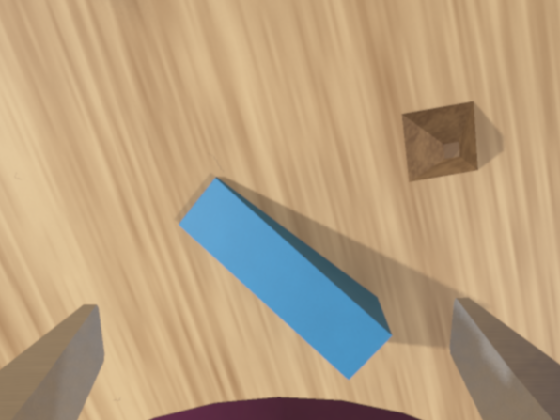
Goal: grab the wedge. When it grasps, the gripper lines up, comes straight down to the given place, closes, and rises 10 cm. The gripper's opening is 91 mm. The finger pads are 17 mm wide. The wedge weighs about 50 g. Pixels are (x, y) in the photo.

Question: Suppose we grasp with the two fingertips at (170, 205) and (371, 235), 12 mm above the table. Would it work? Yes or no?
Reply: No
